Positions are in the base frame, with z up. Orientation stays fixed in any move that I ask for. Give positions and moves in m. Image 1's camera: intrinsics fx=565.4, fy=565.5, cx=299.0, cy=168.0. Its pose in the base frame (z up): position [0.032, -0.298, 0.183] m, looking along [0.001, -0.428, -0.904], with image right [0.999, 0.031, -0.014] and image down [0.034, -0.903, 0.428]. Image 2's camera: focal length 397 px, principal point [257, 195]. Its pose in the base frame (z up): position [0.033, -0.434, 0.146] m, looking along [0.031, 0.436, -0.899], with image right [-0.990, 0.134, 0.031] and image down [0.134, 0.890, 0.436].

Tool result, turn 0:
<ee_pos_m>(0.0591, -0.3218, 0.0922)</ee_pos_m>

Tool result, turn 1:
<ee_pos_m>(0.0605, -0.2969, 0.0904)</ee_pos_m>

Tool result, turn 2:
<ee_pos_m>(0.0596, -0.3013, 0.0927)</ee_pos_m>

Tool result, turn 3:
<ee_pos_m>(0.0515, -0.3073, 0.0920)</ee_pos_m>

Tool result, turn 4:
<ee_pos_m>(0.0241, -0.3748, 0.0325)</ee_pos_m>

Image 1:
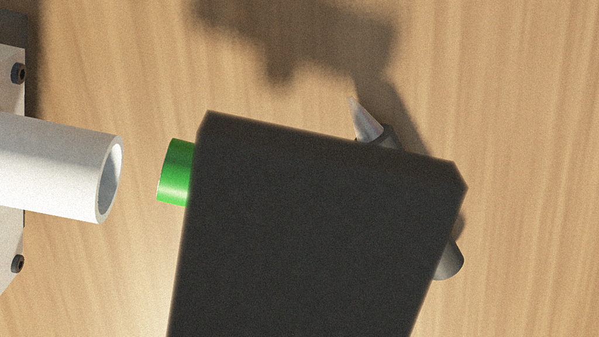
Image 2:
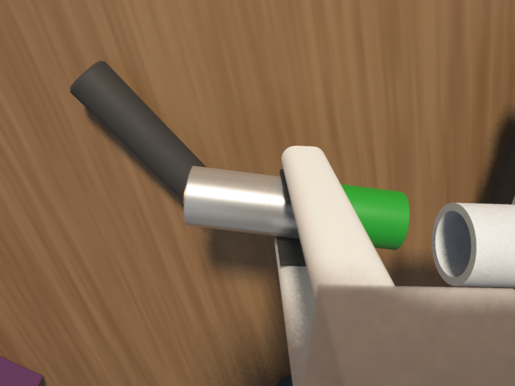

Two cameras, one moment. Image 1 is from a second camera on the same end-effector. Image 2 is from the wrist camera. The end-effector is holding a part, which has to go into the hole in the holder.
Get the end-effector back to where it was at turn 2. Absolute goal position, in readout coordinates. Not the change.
(0.0596, -0.3013, 0.0927)
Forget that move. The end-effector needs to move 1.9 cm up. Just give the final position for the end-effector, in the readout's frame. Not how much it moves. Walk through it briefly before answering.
Now at (0.0241, -0.3748, 0.0325)
Move by (0.0000, 0.0000, 0.0190)
x: 0.0241 + 0.0000 = 0.0241
y: -0.3748 + 0.0000 = -0.3748
z: 0.0325 + 0.0190 = 0.0515
So: (0.0241, -0.3748, 0.0515)
